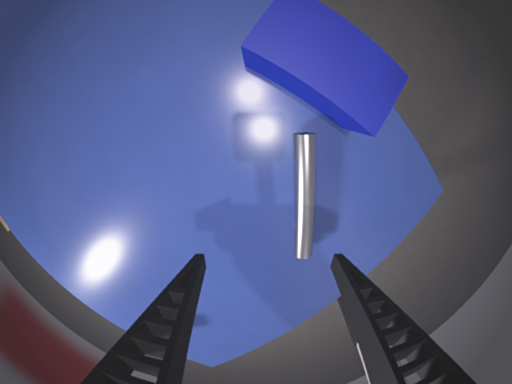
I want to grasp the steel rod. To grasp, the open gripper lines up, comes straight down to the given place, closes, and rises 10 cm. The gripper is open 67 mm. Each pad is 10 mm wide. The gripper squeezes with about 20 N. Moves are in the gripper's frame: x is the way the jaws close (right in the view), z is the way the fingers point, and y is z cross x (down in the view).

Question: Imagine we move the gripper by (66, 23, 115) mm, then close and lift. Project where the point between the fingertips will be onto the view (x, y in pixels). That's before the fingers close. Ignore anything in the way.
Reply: (321, 206)

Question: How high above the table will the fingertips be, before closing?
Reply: 7 mm

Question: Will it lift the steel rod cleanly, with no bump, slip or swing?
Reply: Yes
